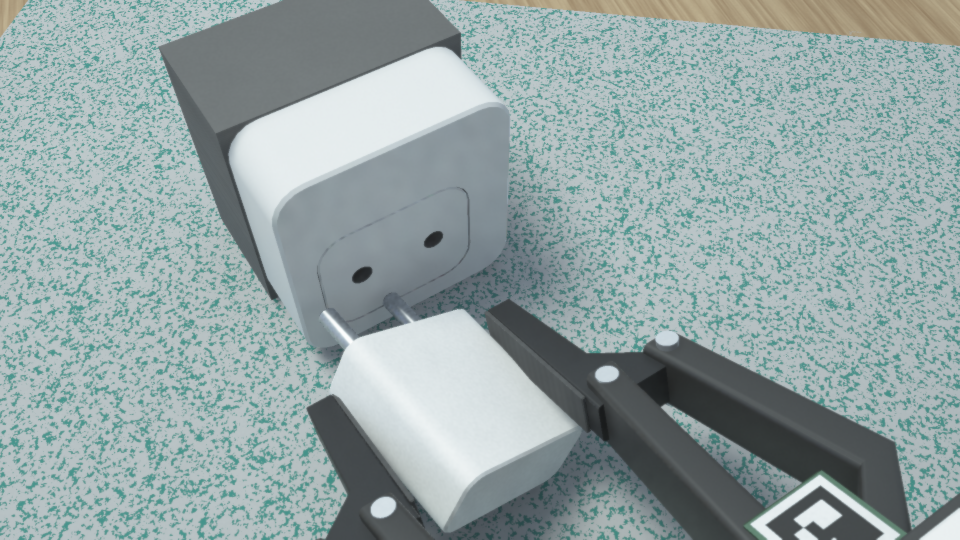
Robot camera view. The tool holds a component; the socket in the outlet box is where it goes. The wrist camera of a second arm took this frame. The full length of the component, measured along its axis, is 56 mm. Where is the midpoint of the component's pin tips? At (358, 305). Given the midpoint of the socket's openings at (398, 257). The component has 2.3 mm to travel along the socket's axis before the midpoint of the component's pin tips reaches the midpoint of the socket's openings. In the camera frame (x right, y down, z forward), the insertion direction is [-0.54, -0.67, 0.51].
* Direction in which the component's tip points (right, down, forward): [-0.64, -0.61, 0.46]
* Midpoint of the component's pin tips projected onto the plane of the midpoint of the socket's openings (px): (353, 298)
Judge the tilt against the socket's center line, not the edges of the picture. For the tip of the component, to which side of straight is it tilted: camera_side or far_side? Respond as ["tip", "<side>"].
["tip", "camera_side"]
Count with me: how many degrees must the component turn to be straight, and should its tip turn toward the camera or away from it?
2 degrees, away from the camera.
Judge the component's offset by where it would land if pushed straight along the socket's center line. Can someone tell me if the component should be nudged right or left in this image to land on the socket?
It should be nudged right.
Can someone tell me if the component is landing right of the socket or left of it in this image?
It's landing left of it.
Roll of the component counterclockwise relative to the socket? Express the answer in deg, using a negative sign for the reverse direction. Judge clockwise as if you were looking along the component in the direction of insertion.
-29
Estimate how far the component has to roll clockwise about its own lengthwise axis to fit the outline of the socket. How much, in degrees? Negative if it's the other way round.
-29
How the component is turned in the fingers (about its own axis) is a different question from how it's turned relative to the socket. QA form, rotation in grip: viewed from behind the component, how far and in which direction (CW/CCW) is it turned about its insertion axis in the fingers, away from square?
29° CW
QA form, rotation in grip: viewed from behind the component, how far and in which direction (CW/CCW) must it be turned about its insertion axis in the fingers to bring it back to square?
29° CCW
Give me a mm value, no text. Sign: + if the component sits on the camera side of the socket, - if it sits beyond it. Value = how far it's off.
-3
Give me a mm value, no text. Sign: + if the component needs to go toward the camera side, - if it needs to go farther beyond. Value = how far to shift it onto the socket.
3
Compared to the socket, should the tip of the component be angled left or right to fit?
Right.
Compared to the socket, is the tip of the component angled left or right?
Left.
